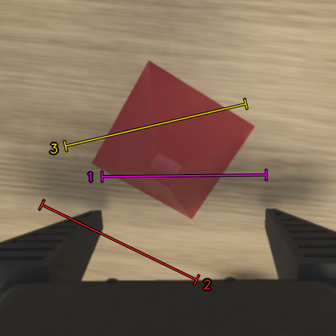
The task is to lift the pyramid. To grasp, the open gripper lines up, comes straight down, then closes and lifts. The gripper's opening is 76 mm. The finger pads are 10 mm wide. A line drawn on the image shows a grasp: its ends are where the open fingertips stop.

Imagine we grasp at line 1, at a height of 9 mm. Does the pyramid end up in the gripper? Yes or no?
No
